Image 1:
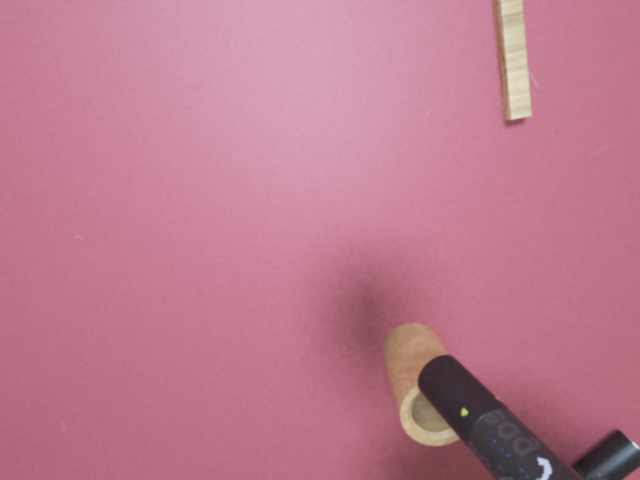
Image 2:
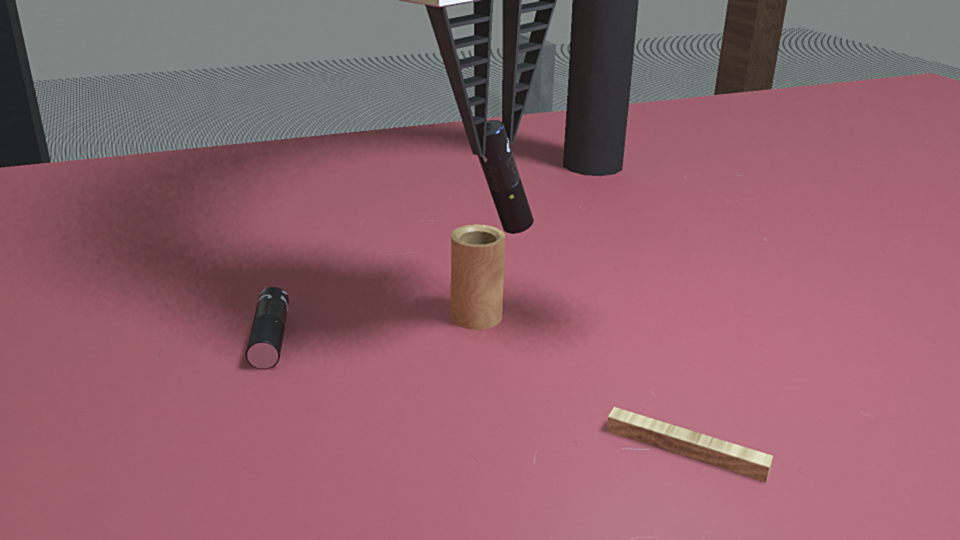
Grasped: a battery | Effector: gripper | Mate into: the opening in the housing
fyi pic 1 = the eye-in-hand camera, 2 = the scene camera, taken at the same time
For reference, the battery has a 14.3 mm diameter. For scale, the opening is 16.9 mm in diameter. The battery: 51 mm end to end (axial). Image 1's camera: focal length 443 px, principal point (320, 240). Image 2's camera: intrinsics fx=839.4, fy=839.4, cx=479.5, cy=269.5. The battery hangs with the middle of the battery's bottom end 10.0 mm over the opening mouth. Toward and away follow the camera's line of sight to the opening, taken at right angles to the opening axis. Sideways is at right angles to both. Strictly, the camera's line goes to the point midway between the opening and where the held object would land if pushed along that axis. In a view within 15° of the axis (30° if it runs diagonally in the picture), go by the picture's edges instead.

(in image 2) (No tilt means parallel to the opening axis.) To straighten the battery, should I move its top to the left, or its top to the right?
Top to the right

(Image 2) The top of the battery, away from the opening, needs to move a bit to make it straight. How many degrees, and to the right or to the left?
17.7° to the right

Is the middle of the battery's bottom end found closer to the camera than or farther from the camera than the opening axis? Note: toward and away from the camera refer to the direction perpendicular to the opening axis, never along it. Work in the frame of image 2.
closer

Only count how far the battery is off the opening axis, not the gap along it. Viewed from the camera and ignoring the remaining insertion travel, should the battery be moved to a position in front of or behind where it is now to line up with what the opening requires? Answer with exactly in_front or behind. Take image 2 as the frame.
behind

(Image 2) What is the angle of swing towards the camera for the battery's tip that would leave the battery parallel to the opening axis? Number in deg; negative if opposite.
11.9

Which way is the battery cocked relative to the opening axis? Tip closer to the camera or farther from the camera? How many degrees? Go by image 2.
farther, 11.9°

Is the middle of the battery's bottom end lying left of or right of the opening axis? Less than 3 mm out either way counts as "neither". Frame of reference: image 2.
right
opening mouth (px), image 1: (438, 412)
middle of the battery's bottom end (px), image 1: (437, 374)
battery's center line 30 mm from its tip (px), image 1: (510, 451)
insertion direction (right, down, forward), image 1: [0.00, -0.23, 0.97]
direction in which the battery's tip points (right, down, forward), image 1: [-0.34, -0.34, 0.88]
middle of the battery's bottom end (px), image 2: (518, 224)
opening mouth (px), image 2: (478, 235)
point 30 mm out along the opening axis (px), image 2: (479, 173)
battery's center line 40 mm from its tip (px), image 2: (493, 148)
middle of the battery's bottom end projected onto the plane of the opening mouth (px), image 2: (517, 244)
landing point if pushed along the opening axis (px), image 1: (429, 358)

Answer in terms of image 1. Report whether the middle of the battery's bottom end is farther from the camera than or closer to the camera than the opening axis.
closer

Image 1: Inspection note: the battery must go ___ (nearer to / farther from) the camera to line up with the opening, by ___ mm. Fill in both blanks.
Farther from, 19.5 mm
